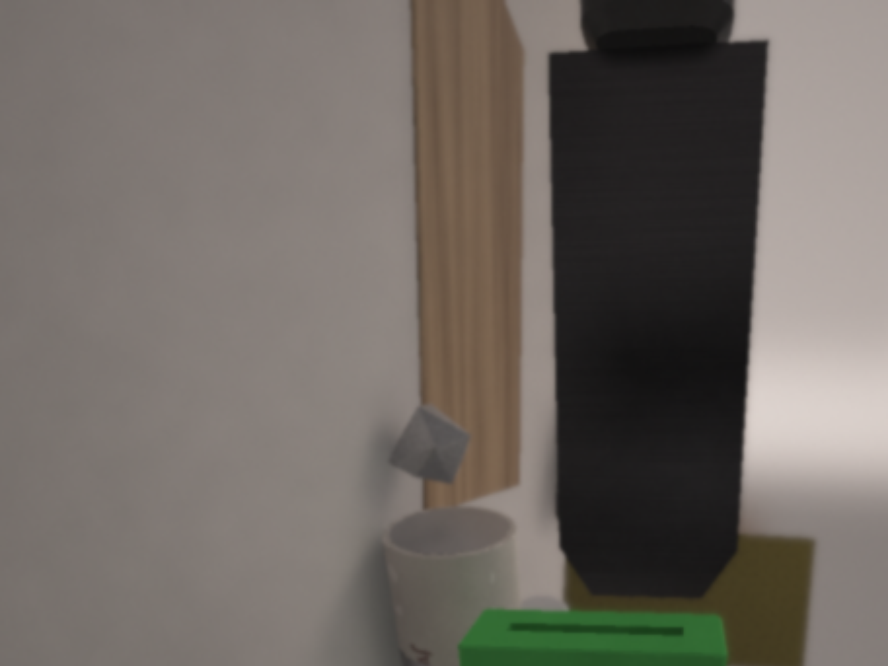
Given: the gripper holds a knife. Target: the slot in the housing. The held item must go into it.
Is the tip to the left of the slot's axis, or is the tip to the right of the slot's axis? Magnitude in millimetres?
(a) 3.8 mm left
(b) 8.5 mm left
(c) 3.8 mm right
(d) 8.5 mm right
d
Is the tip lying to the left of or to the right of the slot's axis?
Right
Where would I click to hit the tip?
[646, 596]
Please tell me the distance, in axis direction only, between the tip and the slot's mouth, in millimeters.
6.2 mm
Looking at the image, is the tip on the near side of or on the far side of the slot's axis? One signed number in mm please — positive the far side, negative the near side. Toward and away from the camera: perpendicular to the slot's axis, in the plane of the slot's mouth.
-1.2
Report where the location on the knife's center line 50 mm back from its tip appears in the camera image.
[652, 250]
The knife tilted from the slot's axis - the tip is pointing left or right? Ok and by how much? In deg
Left, 1°
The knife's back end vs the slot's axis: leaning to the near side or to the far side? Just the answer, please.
Far side
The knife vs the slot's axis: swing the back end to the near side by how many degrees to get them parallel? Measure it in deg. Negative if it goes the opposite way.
3
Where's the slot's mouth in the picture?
[594, 629]
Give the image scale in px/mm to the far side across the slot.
2.4
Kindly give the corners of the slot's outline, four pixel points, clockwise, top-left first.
[510, 622], [683, 627], [683, 635], [505, 630]
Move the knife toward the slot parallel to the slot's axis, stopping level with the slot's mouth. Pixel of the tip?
[646, 631]
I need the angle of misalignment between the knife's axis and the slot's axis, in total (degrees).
3°
